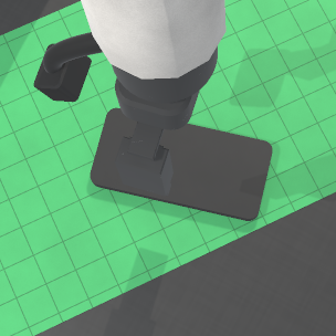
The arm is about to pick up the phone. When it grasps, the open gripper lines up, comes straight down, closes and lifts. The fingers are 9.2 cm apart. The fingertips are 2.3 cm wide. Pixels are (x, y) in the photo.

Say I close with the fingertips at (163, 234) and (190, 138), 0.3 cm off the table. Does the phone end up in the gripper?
No.
